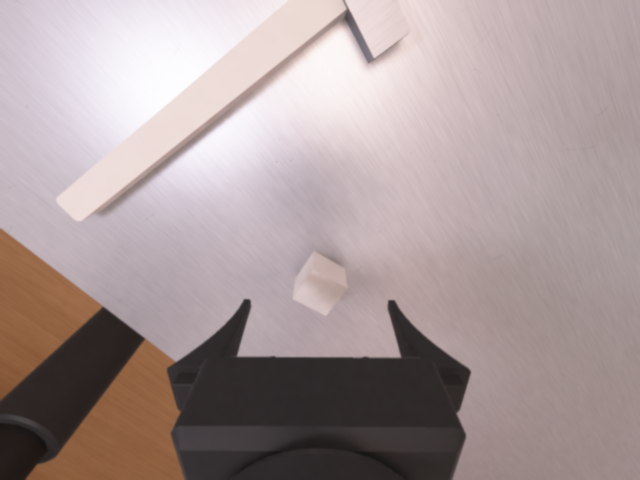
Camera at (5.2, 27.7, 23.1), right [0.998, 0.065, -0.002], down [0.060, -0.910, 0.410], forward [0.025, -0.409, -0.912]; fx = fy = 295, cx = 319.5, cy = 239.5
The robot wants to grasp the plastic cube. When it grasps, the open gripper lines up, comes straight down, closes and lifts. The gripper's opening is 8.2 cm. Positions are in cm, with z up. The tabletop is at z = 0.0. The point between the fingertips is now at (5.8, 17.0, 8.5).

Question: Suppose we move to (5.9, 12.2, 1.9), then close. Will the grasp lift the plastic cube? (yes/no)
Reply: no
